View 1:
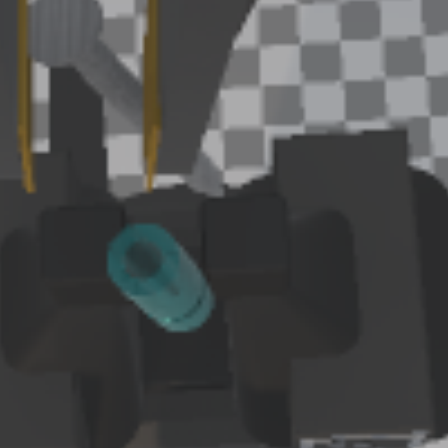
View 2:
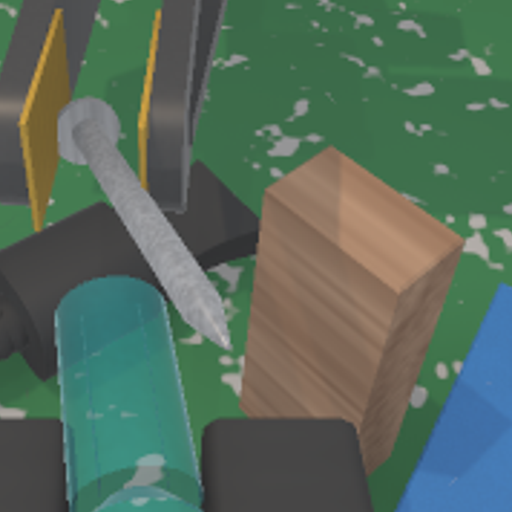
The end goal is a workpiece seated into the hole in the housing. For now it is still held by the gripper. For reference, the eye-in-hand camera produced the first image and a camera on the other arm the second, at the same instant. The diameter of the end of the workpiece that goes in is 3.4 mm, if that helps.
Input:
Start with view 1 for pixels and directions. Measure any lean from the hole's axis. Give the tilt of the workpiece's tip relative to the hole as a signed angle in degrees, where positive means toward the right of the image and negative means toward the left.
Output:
+12°

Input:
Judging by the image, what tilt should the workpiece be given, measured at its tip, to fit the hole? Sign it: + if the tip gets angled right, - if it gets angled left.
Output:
-12°

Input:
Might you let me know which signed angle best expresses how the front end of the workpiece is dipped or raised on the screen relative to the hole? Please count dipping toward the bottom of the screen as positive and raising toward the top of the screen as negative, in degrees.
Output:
+10°

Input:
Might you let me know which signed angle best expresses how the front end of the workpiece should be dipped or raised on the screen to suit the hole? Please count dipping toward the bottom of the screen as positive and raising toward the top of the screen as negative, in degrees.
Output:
-10°

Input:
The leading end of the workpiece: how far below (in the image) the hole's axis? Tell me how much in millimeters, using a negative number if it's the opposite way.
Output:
-6

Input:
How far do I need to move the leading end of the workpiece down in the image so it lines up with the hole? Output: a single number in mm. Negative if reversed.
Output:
6
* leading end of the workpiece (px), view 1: (221, 195)
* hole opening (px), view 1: (143, 260)
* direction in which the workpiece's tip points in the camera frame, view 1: [0.41, 0.42, 0.81]
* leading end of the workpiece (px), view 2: (228, 347)
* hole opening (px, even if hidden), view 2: (110, 315)
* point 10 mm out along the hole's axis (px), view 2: (97, 216)
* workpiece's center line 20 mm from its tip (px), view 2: (140, 213)
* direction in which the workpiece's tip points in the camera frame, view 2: [0.32, 0.43, -0.84]
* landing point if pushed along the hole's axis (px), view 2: (230, 357)
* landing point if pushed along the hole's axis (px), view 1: (223, 197)

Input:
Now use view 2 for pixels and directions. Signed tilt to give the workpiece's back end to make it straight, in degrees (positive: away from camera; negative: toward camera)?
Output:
-9°

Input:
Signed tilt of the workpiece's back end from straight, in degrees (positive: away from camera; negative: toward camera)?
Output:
+9°

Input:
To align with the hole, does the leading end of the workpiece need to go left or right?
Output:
left

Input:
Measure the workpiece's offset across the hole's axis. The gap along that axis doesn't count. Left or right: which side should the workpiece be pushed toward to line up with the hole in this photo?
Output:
left
